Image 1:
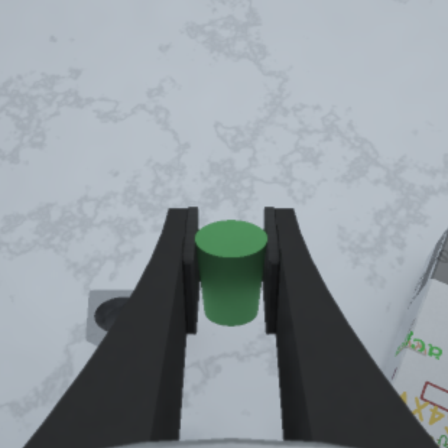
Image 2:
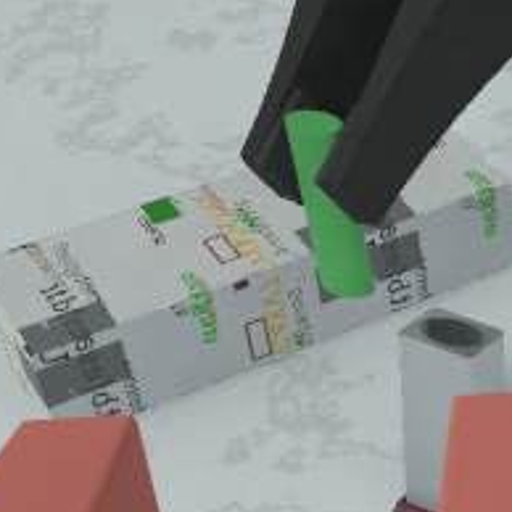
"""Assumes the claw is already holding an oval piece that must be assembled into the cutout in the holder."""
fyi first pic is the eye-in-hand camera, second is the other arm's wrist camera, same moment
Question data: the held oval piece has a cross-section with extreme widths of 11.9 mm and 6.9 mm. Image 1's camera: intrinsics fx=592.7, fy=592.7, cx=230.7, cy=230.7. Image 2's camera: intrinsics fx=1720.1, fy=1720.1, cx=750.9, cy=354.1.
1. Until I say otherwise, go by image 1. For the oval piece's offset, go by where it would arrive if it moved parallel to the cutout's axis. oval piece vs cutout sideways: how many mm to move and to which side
24.2 mm, left

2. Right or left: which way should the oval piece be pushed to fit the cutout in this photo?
It should be pushed to the left.

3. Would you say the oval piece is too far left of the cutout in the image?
No

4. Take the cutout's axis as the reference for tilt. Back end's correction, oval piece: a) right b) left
b

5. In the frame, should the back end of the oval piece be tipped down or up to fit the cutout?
down

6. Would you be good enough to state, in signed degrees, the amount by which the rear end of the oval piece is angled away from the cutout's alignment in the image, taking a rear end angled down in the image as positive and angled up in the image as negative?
-8.6°
